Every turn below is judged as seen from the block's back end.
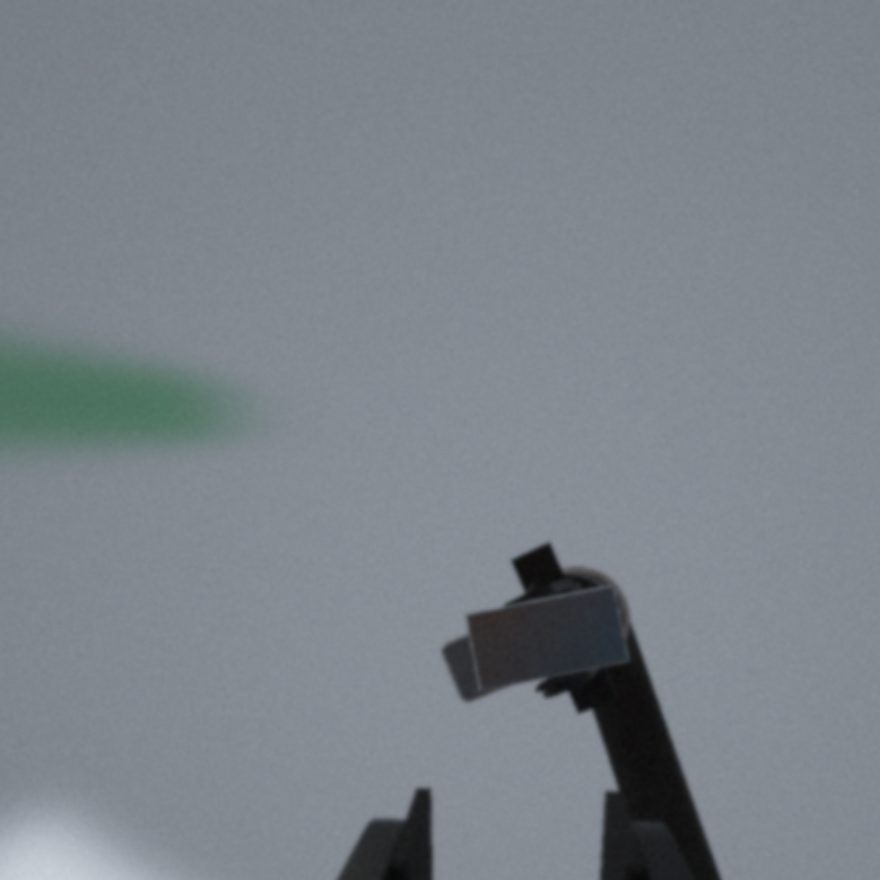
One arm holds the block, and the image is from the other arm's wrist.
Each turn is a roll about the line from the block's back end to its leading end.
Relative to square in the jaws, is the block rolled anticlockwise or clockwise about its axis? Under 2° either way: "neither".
Anticlockwise

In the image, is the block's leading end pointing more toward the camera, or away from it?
Toward

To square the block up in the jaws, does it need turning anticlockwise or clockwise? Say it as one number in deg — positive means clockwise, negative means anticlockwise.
12.4
